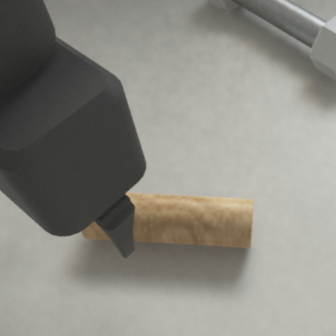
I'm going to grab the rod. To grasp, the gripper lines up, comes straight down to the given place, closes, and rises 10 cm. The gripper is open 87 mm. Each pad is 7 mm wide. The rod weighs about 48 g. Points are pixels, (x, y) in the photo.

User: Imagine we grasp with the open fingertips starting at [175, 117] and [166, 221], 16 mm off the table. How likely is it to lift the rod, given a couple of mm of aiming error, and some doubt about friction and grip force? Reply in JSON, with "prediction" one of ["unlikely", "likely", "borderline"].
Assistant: {"prediction": "unlikely"}
